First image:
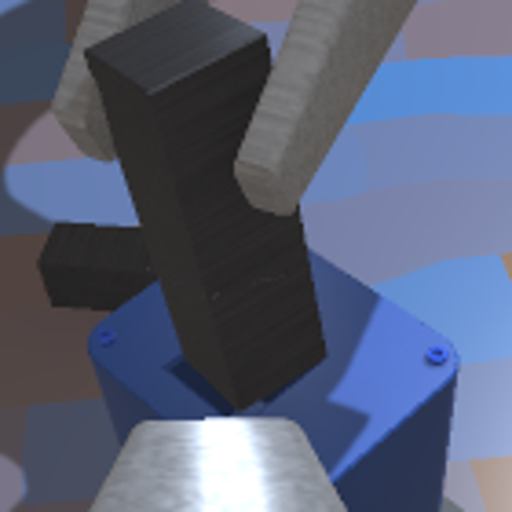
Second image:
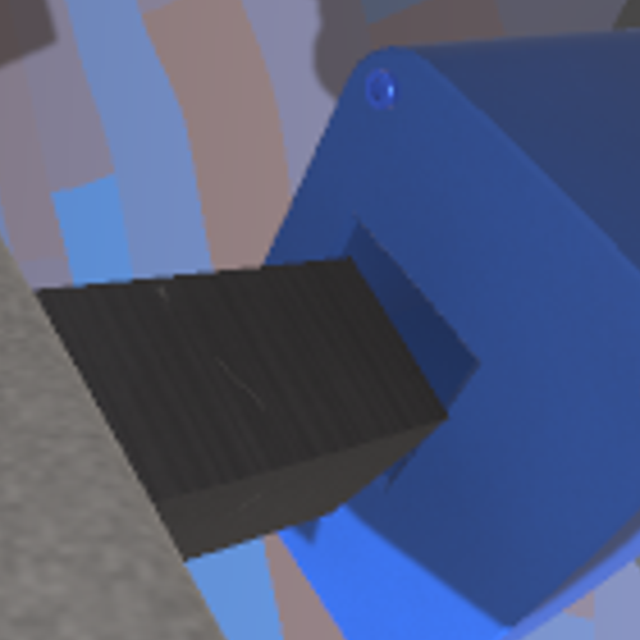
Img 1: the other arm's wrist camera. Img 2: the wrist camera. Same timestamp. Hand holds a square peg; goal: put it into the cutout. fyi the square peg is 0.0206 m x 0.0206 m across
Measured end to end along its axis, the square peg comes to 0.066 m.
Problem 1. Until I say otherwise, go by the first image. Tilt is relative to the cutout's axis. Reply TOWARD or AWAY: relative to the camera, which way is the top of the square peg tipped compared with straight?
AWAY
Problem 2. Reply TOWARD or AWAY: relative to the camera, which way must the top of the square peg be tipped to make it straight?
TOWARD
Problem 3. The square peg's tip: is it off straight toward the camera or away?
Toward, by 7°.
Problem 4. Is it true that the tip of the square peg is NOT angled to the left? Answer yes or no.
yes
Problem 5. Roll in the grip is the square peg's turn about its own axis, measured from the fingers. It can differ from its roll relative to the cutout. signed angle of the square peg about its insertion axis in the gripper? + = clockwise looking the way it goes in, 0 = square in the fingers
+27°
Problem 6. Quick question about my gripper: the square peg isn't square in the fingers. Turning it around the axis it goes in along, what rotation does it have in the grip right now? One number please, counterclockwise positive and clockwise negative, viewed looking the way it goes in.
-27°
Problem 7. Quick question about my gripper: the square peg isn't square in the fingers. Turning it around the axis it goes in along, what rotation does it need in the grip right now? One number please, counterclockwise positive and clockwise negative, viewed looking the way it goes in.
27°
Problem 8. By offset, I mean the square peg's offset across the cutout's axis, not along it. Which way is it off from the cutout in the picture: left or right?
Right
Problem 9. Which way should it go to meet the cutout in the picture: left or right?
Left
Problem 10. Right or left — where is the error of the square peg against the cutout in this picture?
Right
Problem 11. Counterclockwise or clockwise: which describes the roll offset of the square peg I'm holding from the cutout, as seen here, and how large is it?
Clockwise, 8°.
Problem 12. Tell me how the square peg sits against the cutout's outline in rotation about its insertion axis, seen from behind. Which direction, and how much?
Clockwise, 8 degrees
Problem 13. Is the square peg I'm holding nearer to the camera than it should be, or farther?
It's nearer than it should be.
